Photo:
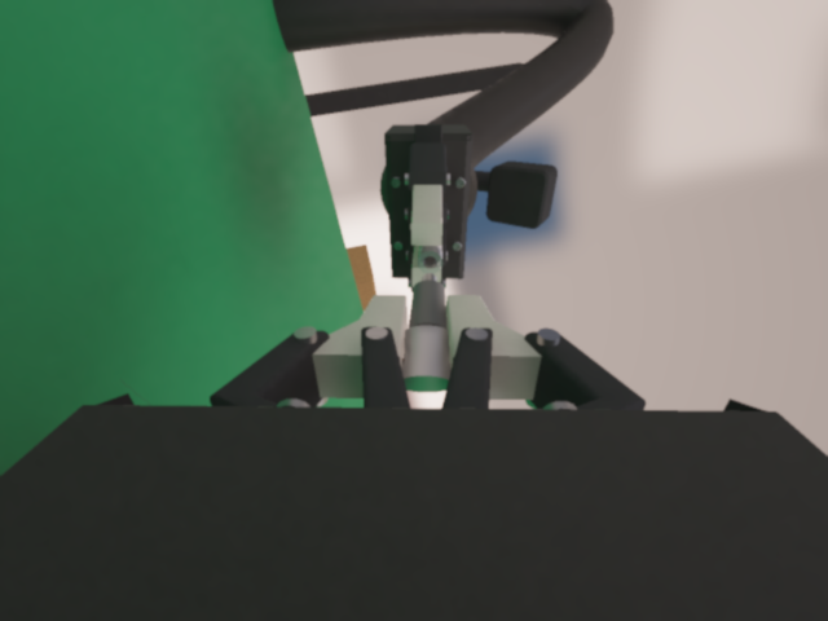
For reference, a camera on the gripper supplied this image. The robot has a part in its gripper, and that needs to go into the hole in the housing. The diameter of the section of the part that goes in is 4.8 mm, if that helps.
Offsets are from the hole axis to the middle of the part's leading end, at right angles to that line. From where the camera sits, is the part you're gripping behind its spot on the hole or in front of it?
In front
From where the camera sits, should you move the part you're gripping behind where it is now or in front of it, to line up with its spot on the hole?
Behind
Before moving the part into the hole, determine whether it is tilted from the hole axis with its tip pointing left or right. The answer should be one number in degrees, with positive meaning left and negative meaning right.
-0.7
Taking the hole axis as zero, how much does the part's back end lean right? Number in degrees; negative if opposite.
-0.7
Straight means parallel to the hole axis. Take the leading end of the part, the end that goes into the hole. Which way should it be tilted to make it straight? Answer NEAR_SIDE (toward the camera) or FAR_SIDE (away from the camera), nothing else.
FAR_SIDE
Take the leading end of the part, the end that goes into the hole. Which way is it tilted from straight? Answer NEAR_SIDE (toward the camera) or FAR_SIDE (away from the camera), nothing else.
NEAR_SIDE
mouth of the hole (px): (430, 262)
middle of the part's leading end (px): (429, 278)
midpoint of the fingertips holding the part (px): (426, 314)
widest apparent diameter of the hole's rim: 14 px
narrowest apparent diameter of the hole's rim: 13 px
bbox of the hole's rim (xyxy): [423, 256, 437, 269]
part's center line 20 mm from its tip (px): (428, 313)
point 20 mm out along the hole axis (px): (429, 287)
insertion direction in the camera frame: [0.02, -0.51, 0.86]
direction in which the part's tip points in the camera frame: [0.03, -0.54, 0.84]
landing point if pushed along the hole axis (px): (429, 249)
